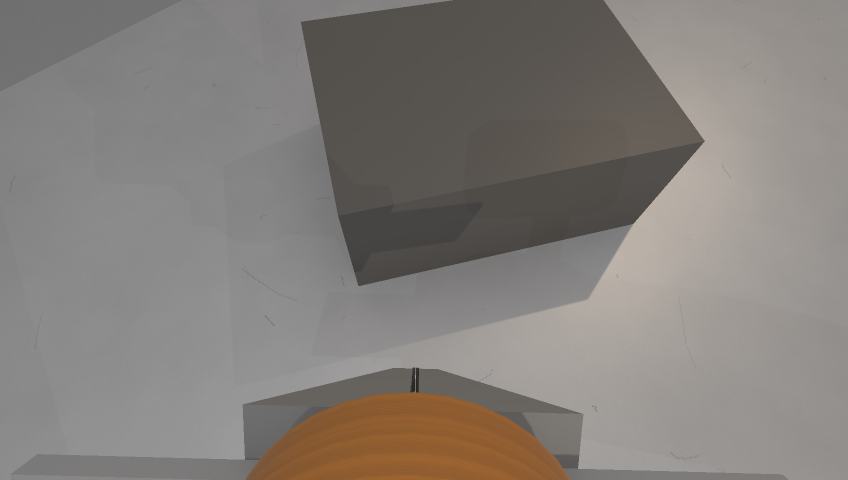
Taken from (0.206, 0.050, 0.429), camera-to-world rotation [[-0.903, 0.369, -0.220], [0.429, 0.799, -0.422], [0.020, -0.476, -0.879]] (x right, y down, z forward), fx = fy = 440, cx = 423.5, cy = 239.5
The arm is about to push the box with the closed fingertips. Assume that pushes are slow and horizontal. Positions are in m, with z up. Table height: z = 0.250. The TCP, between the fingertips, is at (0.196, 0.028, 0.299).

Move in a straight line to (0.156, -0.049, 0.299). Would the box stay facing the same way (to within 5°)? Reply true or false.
false

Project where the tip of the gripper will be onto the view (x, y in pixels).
(425, 145)

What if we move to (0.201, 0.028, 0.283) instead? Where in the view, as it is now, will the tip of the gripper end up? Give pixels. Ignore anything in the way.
(402, 398)

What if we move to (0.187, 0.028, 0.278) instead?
(439, 382)
